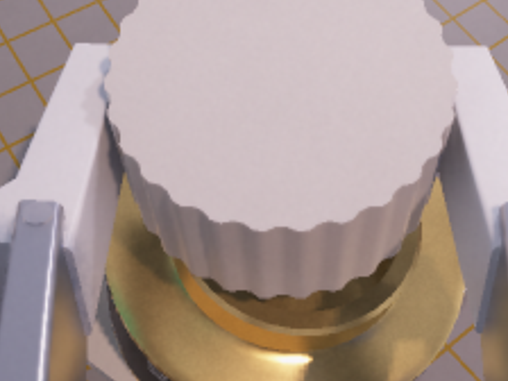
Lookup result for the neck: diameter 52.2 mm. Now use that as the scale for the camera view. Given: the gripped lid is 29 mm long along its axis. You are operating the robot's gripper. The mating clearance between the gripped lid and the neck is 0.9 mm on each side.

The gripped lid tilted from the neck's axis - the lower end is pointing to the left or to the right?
right
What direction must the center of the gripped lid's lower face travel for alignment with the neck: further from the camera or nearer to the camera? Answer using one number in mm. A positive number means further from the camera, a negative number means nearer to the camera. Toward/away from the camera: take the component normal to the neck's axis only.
-4
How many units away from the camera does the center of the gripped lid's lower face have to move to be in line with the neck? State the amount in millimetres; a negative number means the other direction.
-4
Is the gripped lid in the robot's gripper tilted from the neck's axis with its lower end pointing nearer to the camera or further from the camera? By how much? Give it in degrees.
further, 2°
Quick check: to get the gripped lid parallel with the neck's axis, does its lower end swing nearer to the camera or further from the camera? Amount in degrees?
nearer, 2°
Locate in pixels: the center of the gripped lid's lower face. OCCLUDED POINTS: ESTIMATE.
[281, 155]
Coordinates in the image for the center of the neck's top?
[299, 213]
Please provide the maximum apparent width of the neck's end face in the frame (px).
244 px
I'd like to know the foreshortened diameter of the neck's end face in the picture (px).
213 px
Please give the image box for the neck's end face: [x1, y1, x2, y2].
[176, 111, 417, 329]
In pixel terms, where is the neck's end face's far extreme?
[329, 118]
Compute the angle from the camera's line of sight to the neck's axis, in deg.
27°
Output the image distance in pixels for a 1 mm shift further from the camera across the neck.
4.3
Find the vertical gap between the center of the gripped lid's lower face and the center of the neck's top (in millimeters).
14 mm
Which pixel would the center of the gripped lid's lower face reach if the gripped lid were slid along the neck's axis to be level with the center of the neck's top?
[271, 187]
